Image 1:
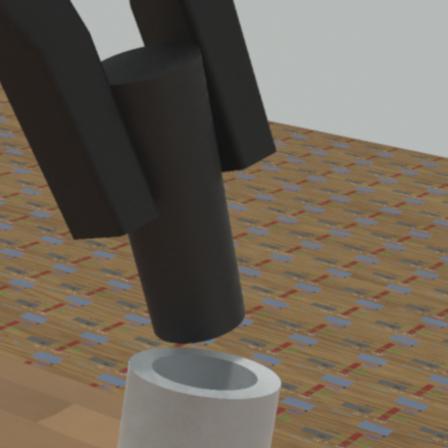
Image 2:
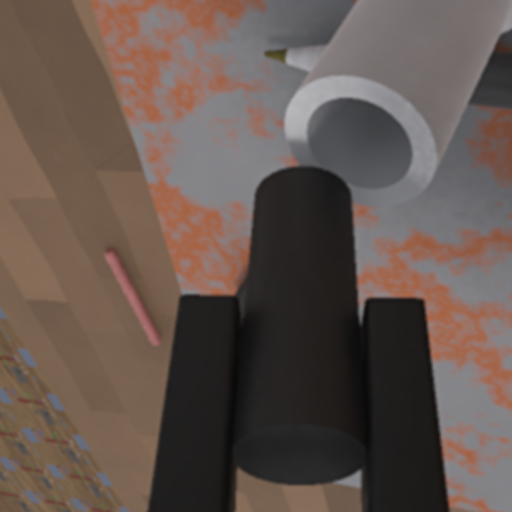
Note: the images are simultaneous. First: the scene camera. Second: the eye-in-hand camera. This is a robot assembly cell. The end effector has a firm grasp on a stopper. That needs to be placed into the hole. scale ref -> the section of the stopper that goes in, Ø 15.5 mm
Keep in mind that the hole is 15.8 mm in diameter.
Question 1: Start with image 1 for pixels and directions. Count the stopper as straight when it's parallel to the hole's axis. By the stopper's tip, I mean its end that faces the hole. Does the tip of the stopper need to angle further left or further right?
Further left
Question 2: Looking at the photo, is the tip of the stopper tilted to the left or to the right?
To the right.
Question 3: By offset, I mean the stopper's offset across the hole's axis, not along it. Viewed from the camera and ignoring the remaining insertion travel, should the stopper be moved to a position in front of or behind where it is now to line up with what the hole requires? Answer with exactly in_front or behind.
in_front
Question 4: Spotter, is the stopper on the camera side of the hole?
No
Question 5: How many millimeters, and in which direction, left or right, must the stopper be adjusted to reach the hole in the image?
1.9 mm, right
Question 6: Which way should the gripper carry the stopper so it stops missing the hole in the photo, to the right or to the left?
It should carry it to the right.
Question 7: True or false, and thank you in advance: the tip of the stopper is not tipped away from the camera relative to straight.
False
